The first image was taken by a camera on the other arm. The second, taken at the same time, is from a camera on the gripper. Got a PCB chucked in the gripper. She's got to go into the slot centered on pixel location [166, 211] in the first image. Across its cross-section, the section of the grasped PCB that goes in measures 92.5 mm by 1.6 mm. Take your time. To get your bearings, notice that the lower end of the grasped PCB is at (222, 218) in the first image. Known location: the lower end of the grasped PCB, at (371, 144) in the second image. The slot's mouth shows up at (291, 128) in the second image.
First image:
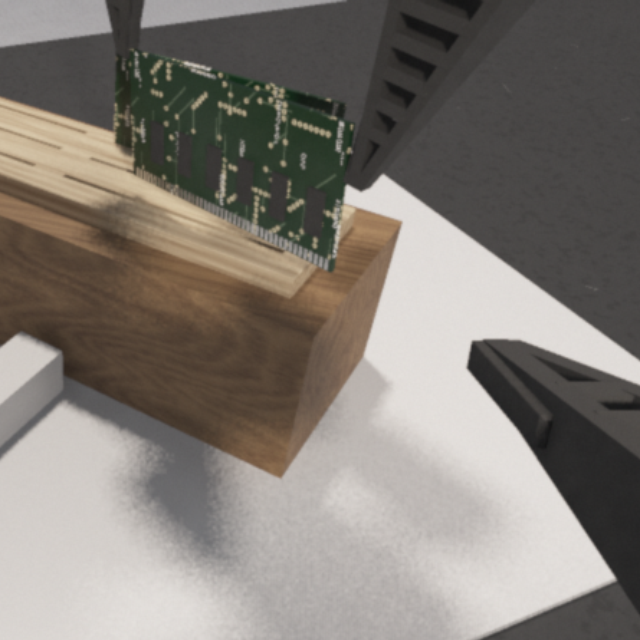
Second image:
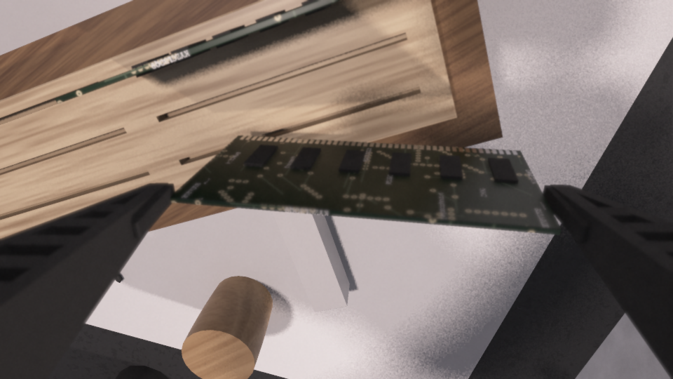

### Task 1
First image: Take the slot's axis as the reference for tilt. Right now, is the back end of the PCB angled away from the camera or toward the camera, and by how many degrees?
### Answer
Away from the camera, 3 degrees
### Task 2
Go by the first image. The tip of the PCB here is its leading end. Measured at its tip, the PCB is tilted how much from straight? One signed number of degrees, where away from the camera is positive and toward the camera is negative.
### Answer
-3°
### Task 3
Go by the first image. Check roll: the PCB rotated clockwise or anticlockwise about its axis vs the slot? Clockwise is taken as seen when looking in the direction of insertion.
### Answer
clockwise
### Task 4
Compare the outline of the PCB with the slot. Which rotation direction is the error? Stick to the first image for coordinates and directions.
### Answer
Clockwise
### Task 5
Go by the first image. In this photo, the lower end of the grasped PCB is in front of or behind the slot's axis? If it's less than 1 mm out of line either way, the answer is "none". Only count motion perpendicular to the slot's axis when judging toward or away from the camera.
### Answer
in front
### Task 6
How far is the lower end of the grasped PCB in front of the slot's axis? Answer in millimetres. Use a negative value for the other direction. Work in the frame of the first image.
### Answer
21.1
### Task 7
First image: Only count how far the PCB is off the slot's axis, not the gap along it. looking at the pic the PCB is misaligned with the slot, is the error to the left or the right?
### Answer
to the right
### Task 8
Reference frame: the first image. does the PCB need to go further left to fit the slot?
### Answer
yes
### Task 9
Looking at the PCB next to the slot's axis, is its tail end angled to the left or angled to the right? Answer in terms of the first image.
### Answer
left
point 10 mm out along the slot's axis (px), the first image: (168, 186)
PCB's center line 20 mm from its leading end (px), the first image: (225, 162)
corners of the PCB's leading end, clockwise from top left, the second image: (244, 135), (512, 149), (511, 154), (245, 139)
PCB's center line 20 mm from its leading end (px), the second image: (364, 169)
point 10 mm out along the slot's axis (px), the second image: (286, 138)
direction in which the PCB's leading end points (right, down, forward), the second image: [0.18, -0.45, 0.87]
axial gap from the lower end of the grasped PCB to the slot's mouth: 11.4 mm
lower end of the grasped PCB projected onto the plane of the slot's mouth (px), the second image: (372, 133)
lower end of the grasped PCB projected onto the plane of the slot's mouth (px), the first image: (219, 246)
